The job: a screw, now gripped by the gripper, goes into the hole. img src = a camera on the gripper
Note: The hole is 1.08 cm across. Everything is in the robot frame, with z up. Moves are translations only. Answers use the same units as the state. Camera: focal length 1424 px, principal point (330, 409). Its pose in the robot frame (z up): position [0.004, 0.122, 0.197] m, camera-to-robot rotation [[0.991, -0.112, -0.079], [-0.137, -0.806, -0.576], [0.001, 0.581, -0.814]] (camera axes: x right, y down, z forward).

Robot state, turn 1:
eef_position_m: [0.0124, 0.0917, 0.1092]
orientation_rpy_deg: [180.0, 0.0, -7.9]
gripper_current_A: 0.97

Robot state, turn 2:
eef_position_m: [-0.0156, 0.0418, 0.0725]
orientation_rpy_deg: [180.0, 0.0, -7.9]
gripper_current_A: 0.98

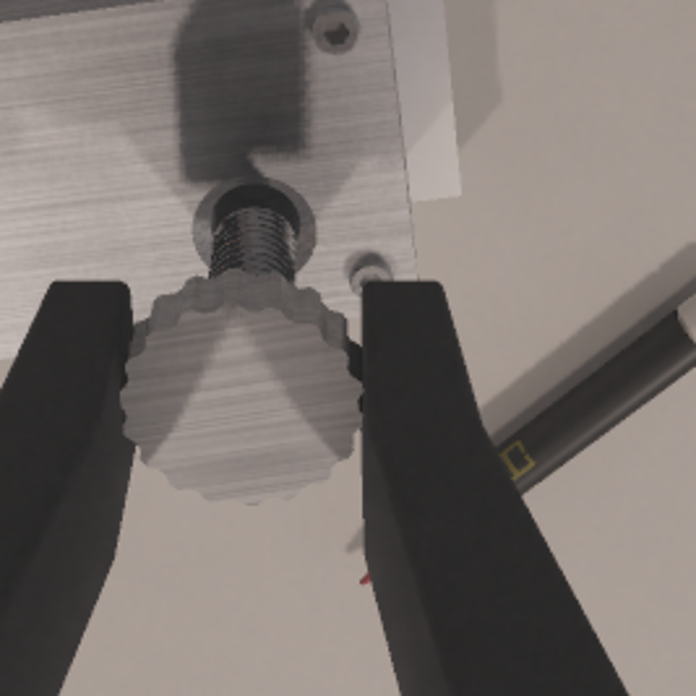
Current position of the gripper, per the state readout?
[-0.0156, 0.0418, 0.0725]
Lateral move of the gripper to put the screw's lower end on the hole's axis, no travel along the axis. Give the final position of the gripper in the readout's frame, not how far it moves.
[-0.0159, 0.0416, 0.0725]
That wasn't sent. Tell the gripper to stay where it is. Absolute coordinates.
[-0.0156, 0.0418, 0.0725]
